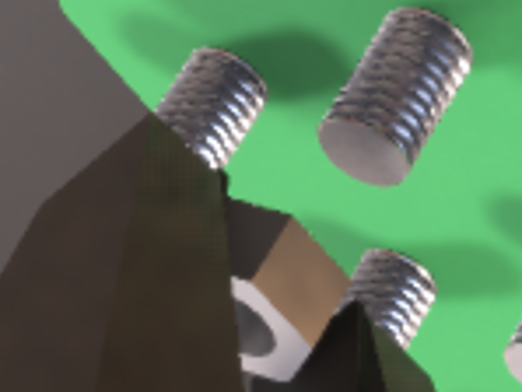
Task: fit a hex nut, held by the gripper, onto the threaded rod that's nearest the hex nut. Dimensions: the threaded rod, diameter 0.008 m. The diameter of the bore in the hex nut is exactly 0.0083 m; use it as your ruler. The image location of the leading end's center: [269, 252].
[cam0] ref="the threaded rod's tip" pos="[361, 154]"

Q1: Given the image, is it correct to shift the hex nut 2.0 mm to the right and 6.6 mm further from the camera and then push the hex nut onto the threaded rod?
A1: No. That move goes the wrong way. Move the hex nut 2.0 mm to the right and 6.6 mm nearer to the camera. Then push it straight on.
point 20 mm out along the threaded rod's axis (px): [236, 360]
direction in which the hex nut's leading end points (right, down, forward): [0.45, -0.70, 0.55]
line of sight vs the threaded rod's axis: 58°
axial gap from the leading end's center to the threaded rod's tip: 7.8 mm
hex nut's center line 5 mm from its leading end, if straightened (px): [238, 302]
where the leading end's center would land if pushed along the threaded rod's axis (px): [315, 178]
